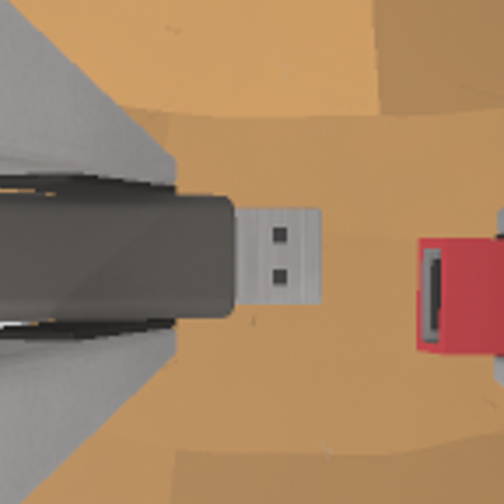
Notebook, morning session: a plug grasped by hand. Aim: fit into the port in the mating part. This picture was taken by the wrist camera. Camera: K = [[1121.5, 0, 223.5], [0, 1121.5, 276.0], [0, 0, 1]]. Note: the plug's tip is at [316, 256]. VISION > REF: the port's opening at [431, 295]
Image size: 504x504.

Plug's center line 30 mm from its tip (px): [81, 257]
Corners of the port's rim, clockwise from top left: [422, 248], [441, 247], [439, 344], [420, 341]
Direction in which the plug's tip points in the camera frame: [0.97, -0.01, 0.25]
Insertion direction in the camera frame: [0.95, 0.02, 0.31]
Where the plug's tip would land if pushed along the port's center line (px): [435, 259]
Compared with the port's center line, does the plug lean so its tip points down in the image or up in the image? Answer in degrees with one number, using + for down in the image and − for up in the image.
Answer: -1
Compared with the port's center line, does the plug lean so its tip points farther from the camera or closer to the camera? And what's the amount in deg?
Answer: Closer, 3°
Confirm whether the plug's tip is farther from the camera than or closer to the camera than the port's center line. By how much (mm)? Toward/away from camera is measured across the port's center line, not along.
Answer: Closer, 1.0 mm
